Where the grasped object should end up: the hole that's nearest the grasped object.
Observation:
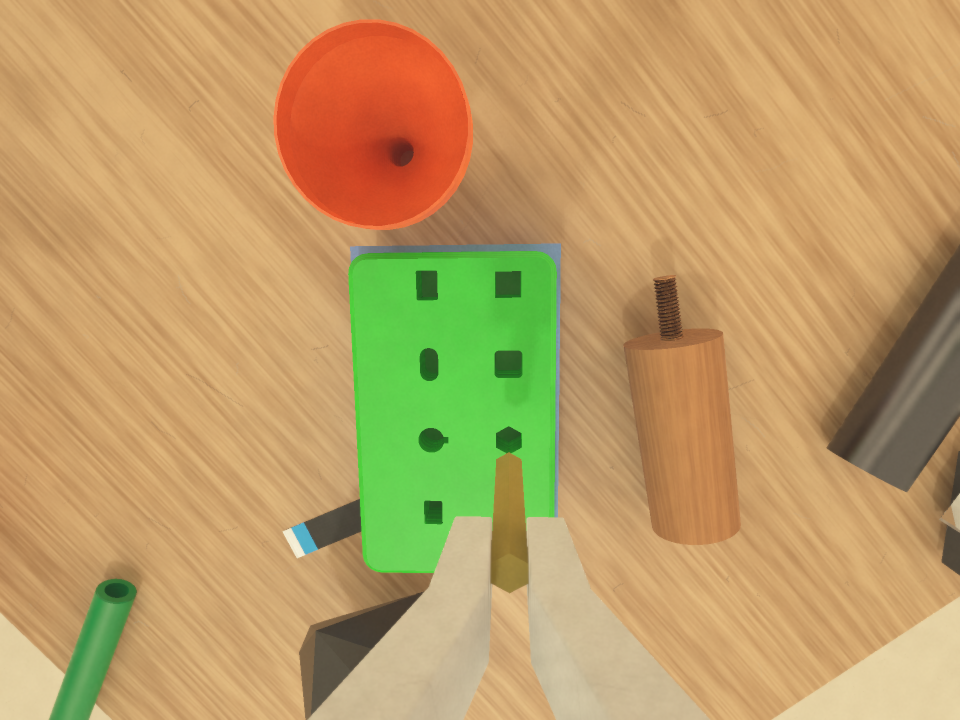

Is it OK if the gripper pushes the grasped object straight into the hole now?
Yes. It's lined up and straight, so push it straight in.
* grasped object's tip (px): x=508, y=466
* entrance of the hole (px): x=508, y=440
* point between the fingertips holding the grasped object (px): x=509, y=549
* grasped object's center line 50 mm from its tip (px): x=509, y=559
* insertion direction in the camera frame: [0.05, -0.18, 0.98]
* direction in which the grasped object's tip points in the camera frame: [0.05, -0.18, 0.98]
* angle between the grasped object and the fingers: 0 degrees
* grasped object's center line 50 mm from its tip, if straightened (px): x=509, y=559
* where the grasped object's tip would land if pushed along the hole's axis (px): x=508, y=440
